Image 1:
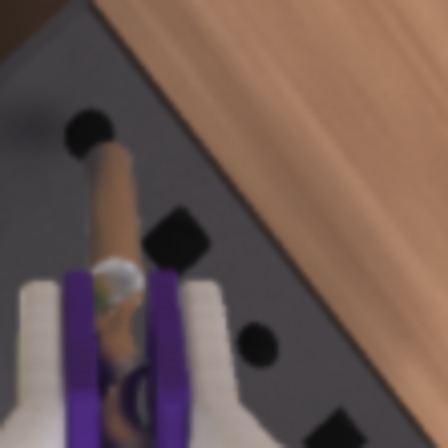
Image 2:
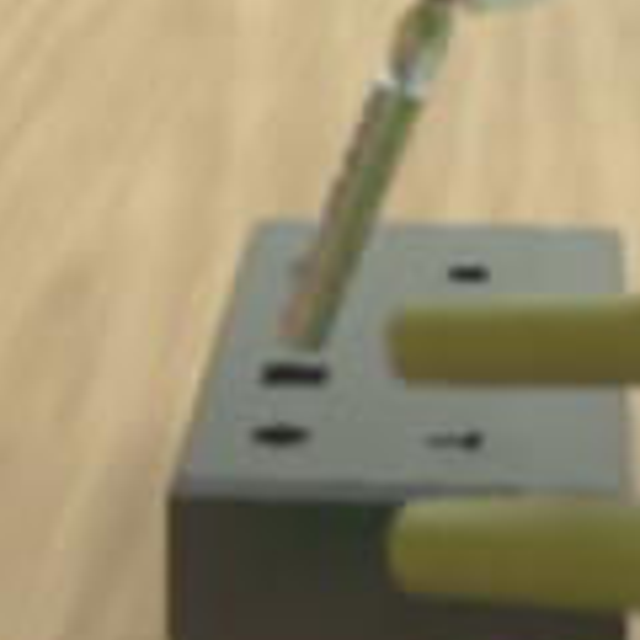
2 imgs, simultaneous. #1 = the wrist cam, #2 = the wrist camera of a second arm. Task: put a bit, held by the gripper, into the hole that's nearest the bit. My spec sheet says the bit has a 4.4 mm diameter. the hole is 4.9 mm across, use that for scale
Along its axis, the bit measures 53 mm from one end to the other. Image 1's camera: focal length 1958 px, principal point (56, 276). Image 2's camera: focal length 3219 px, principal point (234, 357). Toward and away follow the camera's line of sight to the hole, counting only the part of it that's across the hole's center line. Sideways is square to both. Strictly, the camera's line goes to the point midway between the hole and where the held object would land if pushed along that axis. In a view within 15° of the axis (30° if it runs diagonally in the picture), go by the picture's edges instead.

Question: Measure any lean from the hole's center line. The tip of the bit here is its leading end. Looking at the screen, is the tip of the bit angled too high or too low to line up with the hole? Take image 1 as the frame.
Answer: Too high
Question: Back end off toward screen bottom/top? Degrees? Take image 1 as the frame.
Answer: Toward screen bottom, 18.6°
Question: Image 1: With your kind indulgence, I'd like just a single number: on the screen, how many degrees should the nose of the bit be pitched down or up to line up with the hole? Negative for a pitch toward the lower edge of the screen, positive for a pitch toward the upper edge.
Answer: -18.6°
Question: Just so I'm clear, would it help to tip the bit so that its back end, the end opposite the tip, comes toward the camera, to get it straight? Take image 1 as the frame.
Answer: No
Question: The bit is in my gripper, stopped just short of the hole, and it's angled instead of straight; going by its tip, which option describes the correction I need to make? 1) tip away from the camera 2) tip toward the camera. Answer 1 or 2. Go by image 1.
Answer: 2
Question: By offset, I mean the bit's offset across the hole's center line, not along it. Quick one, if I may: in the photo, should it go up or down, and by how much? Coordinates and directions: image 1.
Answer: Up, 1.3 mm
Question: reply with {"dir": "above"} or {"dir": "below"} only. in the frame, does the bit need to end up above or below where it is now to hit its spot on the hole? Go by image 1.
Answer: {"dir": "above"}
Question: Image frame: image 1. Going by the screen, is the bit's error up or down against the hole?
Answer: The error is down on the screen.
